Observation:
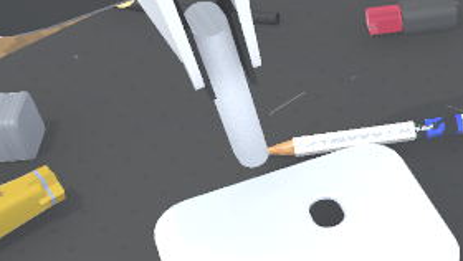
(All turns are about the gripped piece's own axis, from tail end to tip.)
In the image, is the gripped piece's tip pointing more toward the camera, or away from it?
away
